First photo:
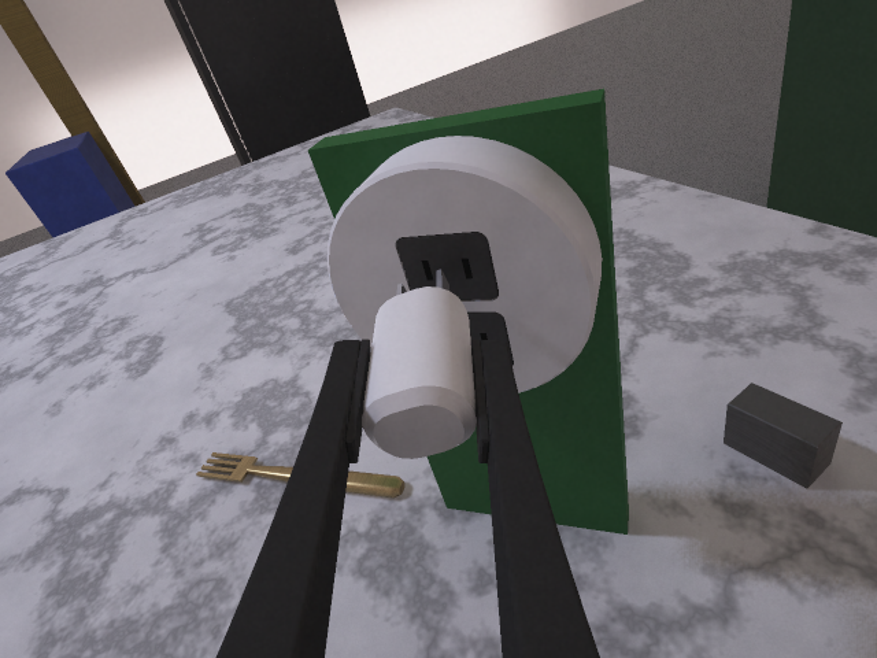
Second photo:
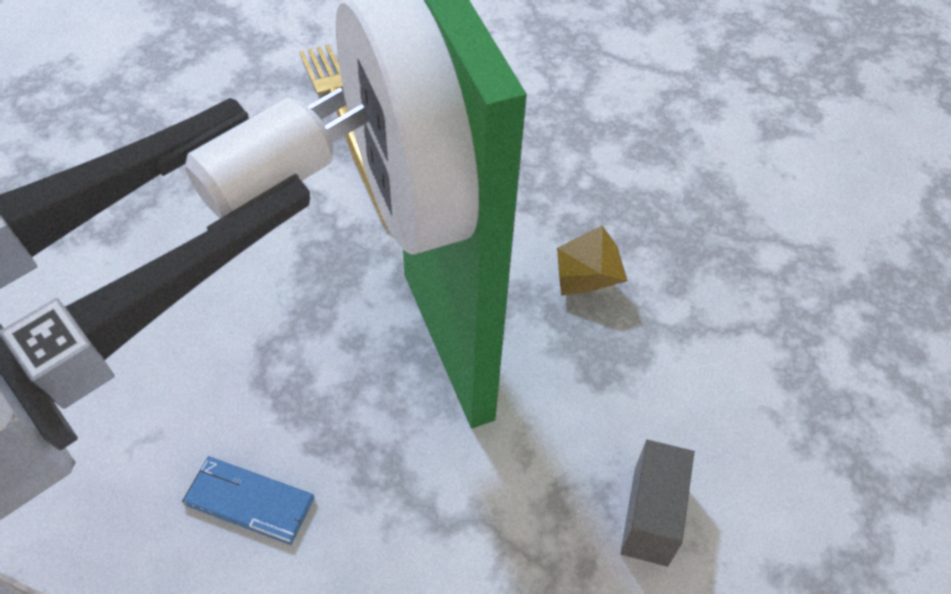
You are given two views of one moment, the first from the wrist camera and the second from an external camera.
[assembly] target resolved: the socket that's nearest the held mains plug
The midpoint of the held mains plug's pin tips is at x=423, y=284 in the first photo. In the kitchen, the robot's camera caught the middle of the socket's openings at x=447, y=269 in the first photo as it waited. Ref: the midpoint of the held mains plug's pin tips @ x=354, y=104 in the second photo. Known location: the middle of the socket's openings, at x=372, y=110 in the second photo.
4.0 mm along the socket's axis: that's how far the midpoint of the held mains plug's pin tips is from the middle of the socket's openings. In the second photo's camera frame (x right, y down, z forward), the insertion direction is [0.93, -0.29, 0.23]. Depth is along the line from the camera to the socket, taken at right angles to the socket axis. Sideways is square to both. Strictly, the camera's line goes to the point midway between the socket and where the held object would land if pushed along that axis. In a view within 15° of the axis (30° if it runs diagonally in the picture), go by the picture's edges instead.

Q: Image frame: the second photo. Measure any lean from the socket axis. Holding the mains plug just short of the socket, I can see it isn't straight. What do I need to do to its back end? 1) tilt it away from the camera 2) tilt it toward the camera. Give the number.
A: 1
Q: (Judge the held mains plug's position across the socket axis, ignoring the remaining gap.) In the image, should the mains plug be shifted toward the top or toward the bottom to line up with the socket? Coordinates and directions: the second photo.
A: Toward the bottom
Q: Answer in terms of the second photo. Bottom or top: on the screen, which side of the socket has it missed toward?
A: top
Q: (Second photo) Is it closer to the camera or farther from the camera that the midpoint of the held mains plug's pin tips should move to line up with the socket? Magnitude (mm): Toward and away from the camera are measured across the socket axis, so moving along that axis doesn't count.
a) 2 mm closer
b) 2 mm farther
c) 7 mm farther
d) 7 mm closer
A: d
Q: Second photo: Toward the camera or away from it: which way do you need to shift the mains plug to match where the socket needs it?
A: Toward
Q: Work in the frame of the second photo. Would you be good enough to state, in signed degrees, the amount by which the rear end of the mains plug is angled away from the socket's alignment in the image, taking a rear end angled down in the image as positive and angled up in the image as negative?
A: +15.0°
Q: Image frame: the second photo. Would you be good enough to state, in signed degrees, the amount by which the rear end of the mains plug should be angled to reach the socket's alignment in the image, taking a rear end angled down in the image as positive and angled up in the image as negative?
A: -15.0°
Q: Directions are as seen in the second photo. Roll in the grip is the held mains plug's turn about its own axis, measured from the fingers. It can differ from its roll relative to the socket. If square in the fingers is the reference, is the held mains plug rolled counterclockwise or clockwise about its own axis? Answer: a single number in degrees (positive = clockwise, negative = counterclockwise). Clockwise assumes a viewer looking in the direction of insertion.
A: -22.9
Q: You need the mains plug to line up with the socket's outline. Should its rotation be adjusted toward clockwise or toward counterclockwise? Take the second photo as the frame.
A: It should be adjusted toward clockwise.
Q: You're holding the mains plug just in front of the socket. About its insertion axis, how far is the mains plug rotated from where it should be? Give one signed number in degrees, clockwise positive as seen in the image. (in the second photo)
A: -8.2°
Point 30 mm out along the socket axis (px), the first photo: x=411, y=331
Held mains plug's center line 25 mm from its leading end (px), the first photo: x=421, y=337
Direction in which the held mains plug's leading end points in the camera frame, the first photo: [0.00, -0.64, 0.77]
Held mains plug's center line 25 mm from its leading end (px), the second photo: x=290, y=141
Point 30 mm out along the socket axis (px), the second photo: x=281, y=133
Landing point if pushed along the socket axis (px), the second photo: x=366, y=101
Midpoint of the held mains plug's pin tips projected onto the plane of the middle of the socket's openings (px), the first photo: x=427, y=277
